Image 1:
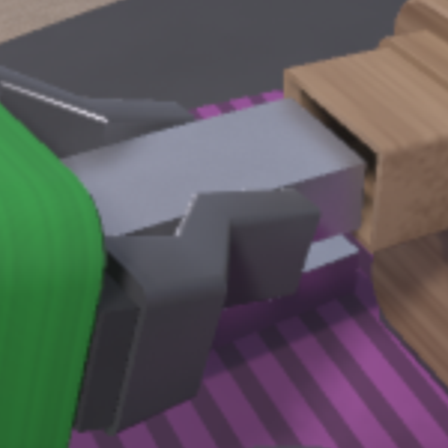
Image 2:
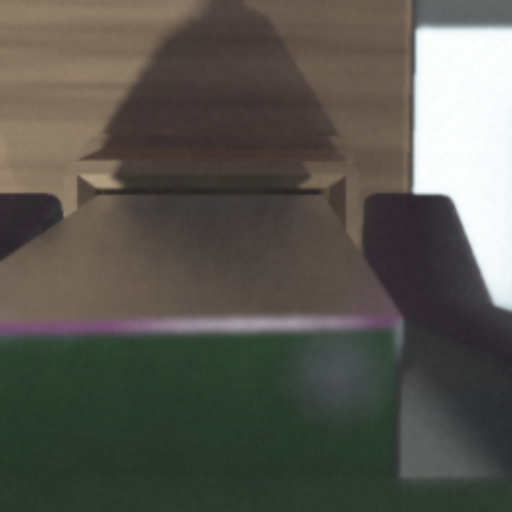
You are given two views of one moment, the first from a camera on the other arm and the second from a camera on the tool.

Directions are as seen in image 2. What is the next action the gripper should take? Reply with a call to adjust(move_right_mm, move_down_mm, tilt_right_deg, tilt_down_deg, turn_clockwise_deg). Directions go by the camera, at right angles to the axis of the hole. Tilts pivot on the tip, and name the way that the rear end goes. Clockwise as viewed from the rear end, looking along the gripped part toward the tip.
adjust(0.2, 0.3, 0, 0, 0)
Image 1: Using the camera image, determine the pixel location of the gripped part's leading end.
(327, 160)
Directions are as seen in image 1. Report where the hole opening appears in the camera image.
(327, 158)
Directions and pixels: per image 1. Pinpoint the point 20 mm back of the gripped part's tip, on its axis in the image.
(233, 186)
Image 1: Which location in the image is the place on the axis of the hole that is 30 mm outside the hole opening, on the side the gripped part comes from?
(184, 197)
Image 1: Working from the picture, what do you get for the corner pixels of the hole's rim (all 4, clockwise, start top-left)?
(292, 88), (371, 157), (365, 232), (290, 158)
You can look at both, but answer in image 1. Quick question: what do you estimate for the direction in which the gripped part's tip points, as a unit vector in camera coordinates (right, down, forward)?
[0.88, -0.33, 0.34]
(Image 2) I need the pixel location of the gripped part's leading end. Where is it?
(212, 253)
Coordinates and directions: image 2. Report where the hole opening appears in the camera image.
(213, 255)
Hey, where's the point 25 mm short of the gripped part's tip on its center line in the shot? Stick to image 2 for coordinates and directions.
(201, 296)
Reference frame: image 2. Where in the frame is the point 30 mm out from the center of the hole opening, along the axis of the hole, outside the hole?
(201, 312)
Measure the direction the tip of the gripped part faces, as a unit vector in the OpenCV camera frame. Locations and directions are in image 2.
[-0.13, -0.05, 0.99]
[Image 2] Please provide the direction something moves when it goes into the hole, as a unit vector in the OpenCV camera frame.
[-0.13, -0.06, 0.99]
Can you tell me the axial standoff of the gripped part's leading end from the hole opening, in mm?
0.2
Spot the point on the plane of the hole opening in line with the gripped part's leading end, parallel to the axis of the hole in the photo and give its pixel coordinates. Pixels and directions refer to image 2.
(212, 252)
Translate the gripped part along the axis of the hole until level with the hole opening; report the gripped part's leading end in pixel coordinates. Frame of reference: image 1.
(328, 159)
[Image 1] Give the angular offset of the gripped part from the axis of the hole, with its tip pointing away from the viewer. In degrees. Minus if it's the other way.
0
